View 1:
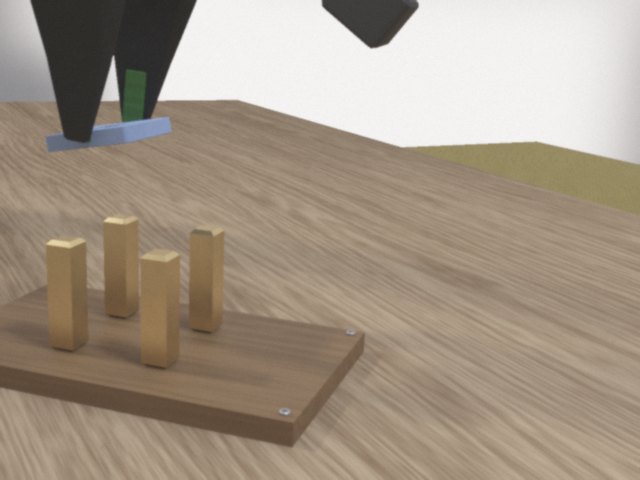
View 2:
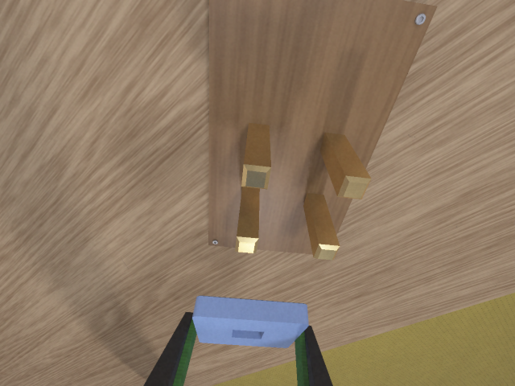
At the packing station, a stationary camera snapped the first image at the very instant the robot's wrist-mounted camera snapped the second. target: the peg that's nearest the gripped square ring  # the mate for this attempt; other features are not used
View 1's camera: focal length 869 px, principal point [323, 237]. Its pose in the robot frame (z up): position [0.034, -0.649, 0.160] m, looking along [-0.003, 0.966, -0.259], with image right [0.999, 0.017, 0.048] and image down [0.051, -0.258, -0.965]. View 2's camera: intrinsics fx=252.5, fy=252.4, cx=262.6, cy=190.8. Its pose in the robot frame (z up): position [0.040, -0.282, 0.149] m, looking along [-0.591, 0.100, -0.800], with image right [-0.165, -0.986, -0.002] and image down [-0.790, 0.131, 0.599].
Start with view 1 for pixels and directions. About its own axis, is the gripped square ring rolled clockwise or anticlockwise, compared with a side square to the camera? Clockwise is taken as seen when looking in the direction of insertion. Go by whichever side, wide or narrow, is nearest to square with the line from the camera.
Clockwise

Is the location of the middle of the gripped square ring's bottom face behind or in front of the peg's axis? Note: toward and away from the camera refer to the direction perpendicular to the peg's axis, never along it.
In front

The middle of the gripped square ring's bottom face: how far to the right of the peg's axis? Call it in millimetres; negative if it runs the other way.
-3.7

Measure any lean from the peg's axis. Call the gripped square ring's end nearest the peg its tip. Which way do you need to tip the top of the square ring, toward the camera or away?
toward

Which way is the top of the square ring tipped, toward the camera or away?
away
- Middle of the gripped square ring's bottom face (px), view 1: [111, 142]
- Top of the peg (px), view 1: [120, 216]
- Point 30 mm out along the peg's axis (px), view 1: [120, 153]
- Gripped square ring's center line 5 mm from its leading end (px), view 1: [109, 131]
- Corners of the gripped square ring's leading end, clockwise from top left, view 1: [46, 152], [97, 141], [173, 132], [128, 143]
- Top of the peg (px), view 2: [246, 247]
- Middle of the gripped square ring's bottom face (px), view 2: [248, 315]
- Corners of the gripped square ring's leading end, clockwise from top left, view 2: [196, 294], [308, 303], [287, 331], [202, 325]
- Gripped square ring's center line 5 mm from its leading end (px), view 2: [247, 328]
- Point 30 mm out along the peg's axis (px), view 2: [242, 300]
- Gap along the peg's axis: 35.2 mm
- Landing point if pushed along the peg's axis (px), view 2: [251, 251]
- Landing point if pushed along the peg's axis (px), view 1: [112, 217]

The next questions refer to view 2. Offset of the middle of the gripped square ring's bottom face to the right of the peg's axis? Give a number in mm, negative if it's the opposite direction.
3.0

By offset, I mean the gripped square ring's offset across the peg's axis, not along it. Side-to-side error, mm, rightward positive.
3.0 mm
